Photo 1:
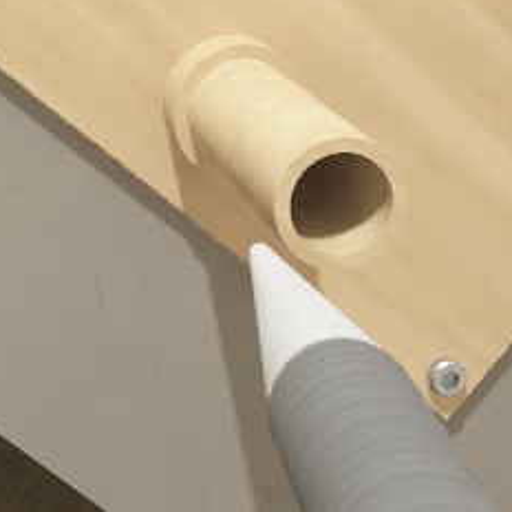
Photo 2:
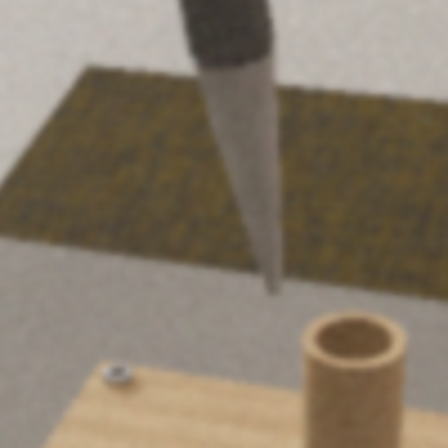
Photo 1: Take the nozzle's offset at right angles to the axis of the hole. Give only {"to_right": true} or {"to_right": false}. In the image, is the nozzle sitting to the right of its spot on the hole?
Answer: {"to_right": false}
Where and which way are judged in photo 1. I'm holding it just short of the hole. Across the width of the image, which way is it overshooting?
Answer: To the left.
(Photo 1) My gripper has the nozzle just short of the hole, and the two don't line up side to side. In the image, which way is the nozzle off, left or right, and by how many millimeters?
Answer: Left, 13.2 mm
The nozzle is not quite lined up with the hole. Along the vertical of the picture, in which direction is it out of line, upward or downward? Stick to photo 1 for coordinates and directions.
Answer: Downward
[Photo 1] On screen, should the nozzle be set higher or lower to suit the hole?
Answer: higher
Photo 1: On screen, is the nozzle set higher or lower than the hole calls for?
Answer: lower
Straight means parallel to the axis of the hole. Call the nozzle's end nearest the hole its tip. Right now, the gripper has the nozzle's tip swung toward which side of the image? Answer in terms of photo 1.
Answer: Right
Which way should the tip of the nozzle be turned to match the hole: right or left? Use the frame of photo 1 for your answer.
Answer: Left
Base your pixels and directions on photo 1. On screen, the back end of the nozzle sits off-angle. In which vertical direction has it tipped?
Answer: Up
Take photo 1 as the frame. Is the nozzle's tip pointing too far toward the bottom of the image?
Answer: Yes
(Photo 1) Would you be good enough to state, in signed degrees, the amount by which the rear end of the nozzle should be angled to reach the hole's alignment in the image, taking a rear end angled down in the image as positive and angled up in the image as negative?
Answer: +3°
